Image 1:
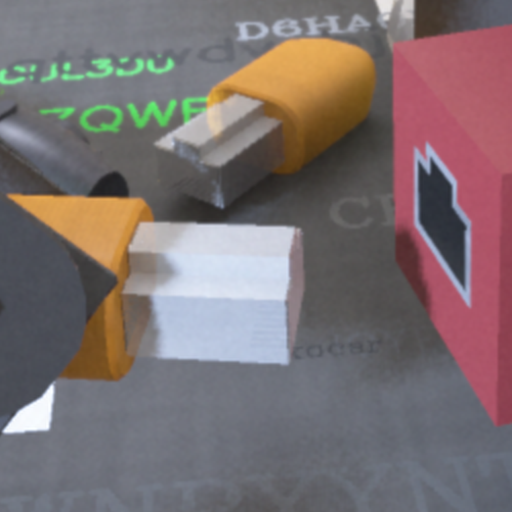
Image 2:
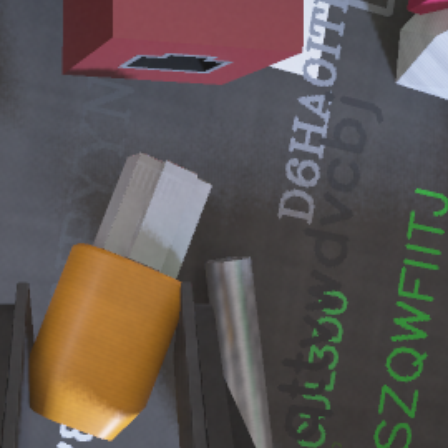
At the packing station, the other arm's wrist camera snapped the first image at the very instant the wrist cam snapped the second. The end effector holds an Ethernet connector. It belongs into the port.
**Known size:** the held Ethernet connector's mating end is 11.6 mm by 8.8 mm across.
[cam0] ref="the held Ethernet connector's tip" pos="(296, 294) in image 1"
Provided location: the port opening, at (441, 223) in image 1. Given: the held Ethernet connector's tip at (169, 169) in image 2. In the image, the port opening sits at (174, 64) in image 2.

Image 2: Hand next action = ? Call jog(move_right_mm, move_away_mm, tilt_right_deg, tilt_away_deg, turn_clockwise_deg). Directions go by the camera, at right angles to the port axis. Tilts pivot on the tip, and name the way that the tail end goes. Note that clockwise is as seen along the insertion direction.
jog(0.5, -4.1, 20, 8, 2)
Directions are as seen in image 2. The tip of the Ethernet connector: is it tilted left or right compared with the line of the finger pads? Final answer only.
right
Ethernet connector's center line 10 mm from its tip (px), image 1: (189, 289)
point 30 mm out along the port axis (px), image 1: (123, 282)
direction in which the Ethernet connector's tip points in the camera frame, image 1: [0.99, 0.00, -0.15]
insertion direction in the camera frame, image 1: [0.97, -0.13, 0.21]
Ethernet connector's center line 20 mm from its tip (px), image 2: (119, 297)
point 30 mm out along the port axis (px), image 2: (172, 277)
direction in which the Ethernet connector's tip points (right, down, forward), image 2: [0.37, -0.93, 0.08]
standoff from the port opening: 0.0145 m
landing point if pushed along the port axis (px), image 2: (170, 70)
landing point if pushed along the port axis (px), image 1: (445, 265)
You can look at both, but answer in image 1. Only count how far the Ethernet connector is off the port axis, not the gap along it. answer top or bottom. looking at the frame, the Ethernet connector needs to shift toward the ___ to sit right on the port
top
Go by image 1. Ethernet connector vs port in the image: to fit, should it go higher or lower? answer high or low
high
